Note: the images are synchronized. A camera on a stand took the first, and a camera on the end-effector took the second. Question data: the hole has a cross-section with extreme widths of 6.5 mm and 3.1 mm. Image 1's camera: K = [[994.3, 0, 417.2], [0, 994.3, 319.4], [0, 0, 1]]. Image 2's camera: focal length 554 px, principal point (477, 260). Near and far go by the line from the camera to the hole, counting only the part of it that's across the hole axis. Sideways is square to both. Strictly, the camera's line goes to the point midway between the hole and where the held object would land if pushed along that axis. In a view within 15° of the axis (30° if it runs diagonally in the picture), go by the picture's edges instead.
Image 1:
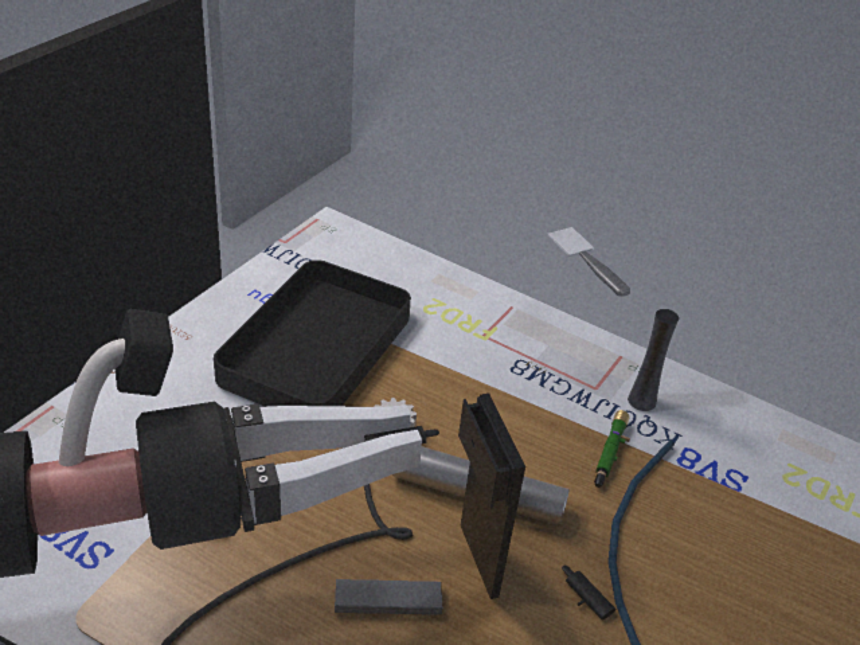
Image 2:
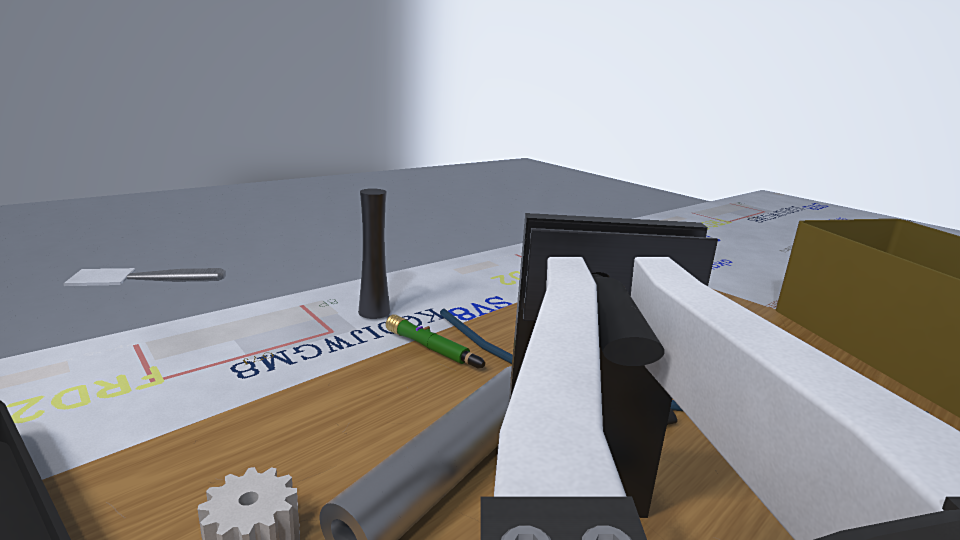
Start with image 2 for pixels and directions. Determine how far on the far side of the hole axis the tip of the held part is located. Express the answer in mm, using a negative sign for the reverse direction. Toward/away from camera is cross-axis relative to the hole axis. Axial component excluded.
-11.0
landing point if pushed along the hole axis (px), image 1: (470, 426)
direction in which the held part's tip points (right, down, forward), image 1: [0.96, -0.13, 0.26]

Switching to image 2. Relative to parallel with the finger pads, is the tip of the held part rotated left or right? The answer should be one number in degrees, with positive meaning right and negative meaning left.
0.0

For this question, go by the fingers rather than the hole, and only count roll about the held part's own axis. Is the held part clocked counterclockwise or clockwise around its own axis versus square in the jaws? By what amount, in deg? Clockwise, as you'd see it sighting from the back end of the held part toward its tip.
clockwise, 1.7 degrees
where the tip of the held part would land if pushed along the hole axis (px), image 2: (581, 252)

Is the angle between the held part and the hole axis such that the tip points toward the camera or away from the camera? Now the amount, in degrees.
0.0 degrees

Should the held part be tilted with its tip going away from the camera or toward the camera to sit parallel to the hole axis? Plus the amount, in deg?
0.0 degrees
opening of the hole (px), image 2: (599, 277)
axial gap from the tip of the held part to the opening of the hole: 21.2 mm
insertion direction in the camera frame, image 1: [0.96, -0.13, 0.26]
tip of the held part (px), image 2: (593, 276)

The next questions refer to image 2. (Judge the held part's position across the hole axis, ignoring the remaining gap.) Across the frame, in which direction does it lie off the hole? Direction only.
left
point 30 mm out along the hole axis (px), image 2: (620, 315)
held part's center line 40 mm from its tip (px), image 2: (627, 339)
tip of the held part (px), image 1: (438, 431)
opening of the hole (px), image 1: (473, 443)
